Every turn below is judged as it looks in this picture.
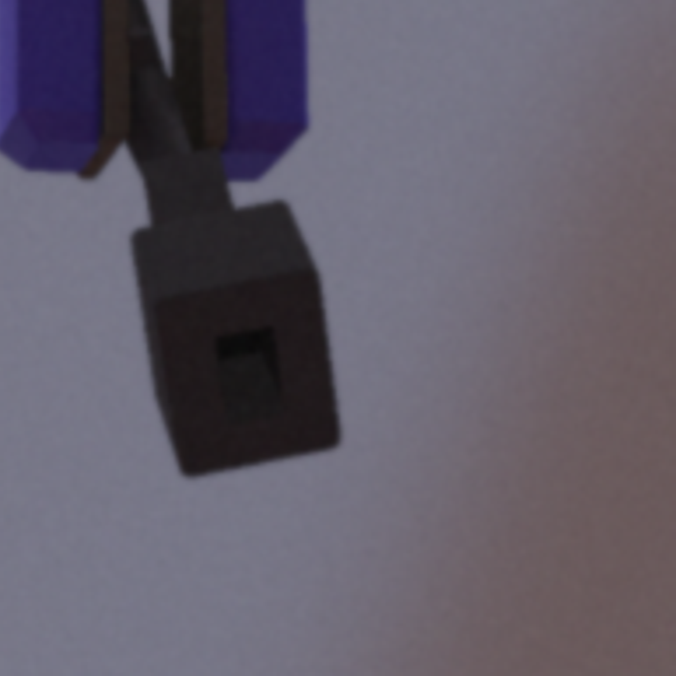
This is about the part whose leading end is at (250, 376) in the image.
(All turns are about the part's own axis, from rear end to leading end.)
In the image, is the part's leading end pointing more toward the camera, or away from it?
toward
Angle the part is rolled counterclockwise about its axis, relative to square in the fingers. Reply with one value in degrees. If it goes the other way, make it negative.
16
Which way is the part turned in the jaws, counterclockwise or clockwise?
counterclockwise
